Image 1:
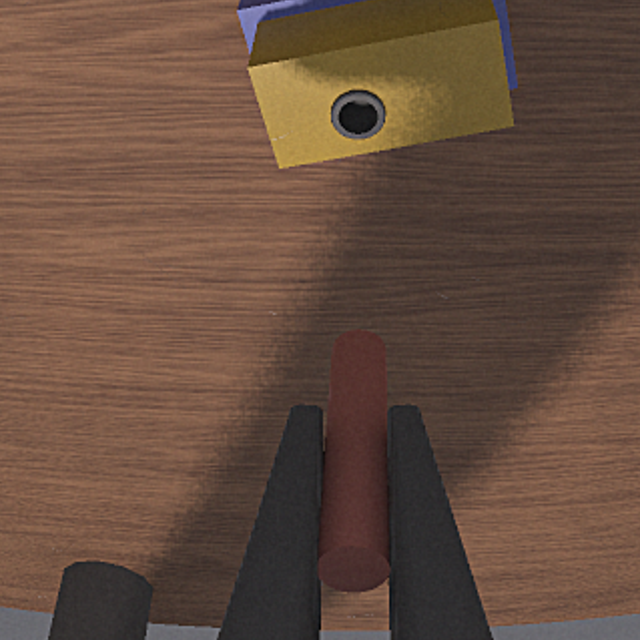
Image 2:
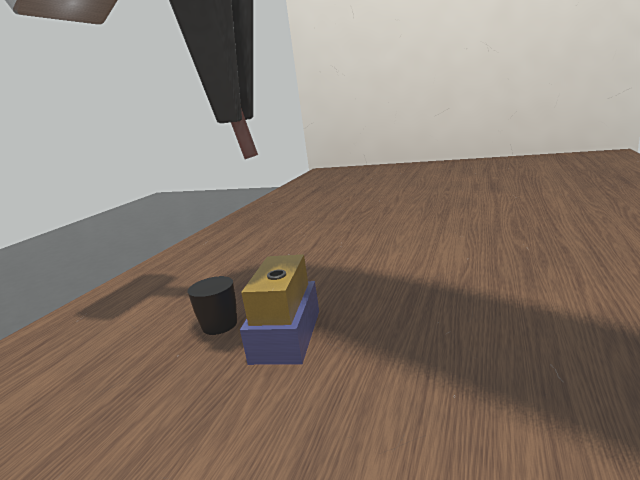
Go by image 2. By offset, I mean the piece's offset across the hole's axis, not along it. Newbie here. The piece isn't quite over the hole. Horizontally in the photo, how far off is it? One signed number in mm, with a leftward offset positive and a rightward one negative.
+2.6 mm
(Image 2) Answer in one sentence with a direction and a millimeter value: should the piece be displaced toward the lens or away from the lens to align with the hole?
It should be displaced 1.5 mm toward the lens.
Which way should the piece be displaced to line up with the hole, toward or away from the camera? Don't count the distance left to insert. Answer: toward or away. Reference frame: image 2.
toward
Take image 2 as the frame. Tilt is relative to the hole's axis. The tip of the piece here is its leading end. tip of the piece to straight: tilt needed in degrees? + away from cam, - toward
+5°
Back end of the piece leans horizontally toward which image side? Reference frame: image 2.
Left
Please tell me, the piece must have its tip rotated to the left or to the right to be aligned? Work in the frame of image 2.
To the left.
